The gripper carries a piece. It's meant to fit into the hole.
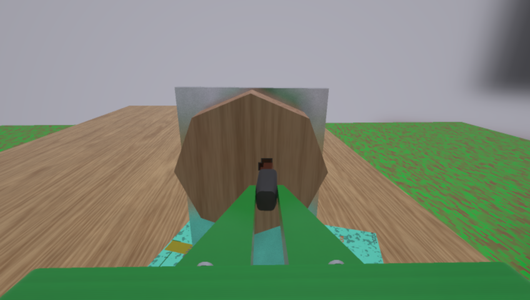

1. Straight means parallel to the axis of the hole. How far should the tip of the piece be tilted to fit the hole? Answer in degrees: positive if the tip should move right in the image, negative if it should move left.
-3°
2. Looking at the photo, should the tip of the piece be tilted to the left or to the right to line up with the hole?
To the left.
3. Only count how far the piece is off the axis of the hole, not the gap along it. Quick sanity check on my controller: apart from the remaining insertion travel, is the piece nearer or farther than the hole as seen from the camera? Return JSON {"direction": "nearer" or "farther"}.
{"direction": "nearer"}
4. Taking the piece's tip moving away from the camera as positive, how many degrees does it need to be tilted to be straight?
-3°
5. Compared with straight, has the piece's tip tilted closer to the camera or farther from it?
Farther from the camera.
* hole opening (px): [266, 166]
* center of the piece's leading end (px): [268, 170]
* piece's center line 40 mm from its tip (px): [266, 197]
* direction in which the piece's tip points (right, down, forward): [0.05, -0.29, 0.96]
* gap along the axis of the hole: 11.0 mm
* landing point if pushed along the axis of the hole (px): [268, 164]
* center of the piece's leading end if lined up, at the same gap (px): [266, 172]
